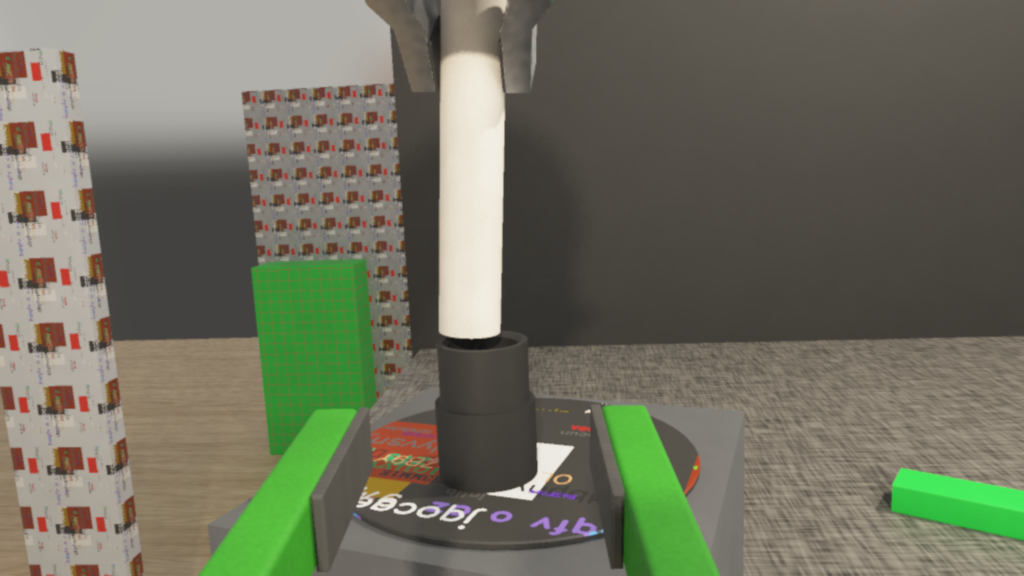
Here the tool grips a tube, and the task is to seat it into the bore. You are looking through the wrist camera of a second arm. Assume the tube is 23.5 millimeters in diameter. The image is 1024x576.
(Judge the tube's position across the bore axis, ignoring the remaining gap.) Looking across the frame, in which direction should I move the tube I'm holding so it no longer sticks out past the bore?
To the right.

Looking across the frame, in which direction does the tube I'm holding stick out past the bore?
To the left.

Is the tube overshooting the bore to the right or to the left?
left

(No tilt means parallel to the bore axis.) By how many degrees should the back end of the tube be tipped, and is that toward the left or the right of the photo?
4°, toward the left.

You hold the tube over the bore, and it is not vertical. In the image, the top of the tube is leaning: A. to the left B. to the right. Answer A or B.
B

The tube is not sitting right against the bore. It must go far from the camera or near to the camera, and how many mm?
Near to the camera, by 6 mm.

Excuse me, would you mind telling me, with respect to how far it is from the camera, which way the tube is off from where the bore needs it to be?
Too far from the camera
